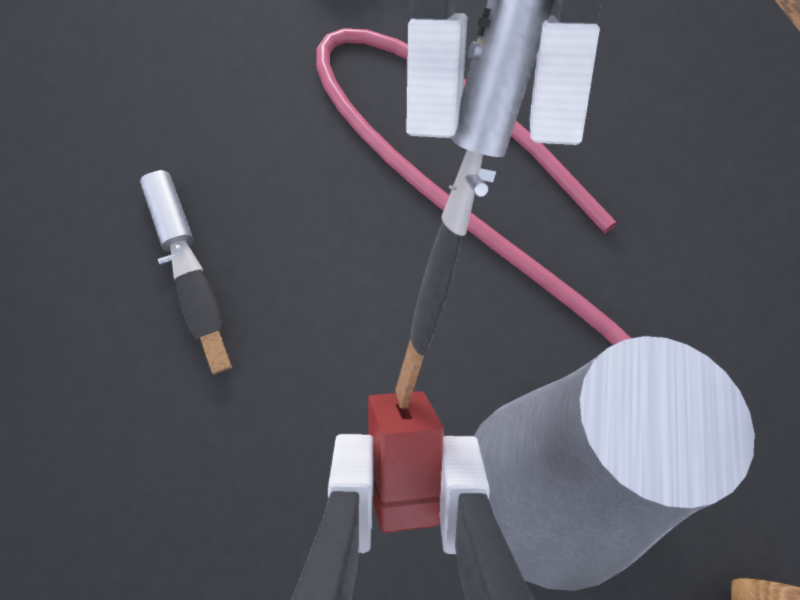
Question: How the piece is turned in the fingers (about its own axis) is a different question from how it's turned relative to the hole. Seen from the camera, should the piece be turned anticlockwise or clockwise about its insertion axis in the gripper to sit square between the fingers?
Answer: Clockwise
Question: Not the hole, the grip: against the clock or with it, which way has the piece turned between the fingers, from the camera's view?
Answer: against
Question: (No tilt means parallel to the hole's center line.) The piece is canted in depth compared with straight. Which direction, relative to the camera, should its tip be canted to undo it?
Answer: Toward the camera
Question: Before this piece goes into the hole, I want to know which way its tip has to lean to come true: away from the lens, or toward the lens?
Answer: Toward the lens
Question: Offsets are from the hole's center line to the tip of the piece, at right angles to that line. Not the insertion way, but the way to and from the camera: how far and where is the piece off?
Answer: 4 mm too far from the camera
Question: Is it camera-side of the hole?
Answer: No.
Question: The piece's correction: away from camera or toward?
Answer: Toward the camera.
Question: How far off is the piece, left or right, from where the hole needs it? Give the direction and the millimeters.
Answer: 1 mm left
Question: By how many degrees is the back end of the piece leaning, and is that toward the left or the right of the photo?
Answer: 13°, toward the right.
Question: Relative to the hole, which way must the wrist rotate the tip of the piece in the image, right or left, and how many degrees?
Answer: Right, 13 degrees
